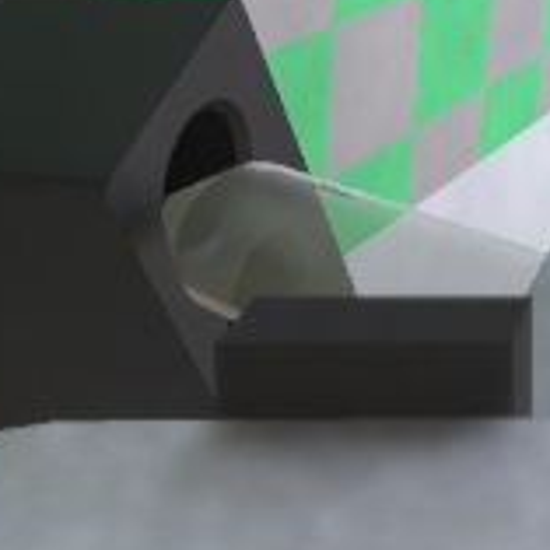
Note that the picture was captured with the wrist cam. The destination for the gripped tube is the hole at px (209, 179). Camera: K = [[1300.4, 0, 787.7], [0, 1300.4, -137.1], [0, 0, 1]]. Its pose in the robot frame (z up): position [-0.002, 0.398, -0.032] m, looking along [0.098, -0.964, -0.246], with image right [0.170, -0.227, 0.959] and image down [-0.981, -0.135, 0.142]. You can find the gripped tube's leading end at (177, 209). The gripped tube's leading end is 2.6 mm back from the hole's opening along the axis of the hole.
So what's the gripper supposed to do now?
Swing the gripped tube's back end 9° up in the image and 29° farther from the camera, pivoting on its leading end. Move the gripped tube 5.4 mm up in the image and 13.0 mm farther from the camera. Then guide it straight in.
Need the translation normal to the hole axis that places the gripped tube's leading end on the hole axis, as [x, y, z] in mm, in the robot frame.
[3.1, -13.6, -2.0]
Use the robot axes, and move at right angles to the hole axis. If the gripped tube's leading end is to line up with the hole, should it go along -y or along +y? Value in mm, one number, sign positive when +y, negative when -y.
-13.6
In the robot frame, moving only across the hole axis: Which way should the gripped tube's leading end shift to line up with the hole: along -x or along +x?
+x
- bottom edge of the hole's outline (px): (195, 251)
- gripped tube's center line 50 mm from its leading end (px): (354, 278)
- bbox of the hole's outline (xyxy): [168, 110, 245, 251]
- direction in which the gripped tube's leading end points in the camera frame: [-0.80, -0.04, 0.60]
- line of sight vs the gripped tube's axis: 32°
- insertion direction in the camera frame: [-0.99, -0.04, 0.12]
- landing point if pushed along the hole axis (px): (163, 208)
